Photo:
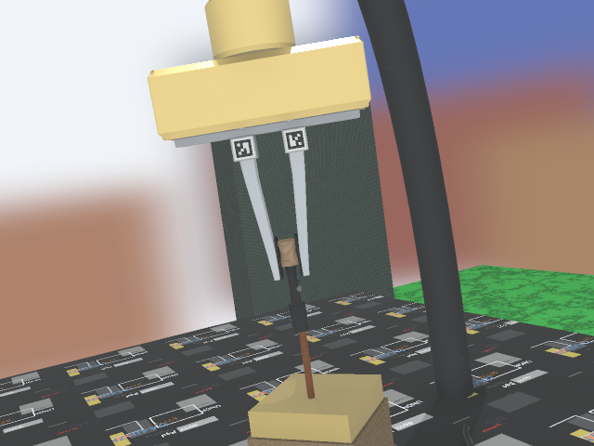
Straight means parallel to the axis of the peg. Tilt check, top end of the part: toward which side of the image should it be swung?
Right
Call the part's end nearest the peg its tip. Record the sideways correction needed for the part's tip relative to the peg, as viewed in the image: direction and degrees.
Left, 2°
